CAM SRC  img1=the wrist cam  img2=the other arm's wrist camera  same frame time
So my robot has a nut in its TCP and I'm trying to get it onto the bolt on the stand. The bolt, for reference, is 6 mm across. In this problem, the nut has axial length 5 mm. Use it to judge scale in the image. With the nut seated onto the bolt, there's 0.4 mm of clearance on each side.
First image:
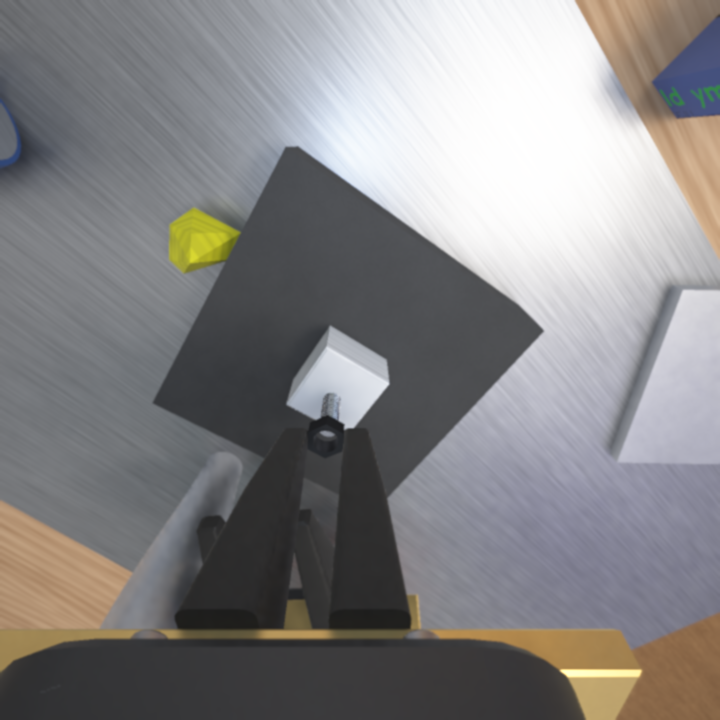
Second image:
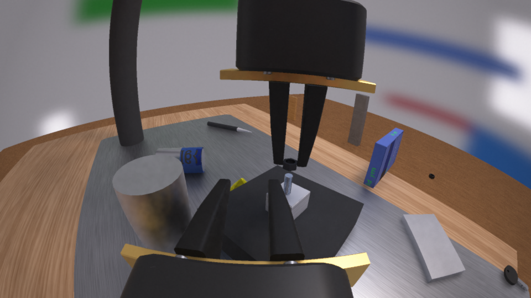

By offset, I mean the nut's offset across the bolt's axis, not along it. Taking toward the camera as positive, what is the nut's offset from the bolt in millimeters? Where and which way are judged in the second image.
-2.7 mm
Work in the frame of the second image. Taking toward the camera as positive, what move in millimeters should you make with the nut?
2.7 mm
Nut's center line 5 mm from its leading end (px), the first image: (325, 441)
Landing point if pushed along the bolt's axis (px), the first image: (328, 421)
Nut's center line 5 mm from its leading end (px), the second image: (290, 161)
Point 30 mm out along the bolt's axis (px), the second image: (293, 136)
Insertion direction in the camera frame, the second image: [-0.04, 0.90, 0.43]
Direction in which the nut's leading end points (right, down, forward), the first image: [0.00, -0.43, 0.90]
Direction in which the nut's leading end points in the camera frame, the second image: [-0.05, 0.92, 0.40]
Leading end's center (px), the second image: (289, 167)
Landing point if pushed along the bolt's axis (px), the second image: (289, 173)
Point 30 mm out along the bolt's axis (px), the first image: (319, 507)
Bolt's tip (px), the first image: (328, 429)
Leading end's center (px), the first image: (327, 430)
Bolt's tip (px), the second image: (288, 175)
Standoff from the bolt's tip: 4.7 mm
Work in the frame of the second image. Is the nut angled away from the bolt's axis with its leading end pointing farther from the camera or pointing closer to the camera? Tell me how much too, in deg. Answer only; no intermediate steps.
2° closer
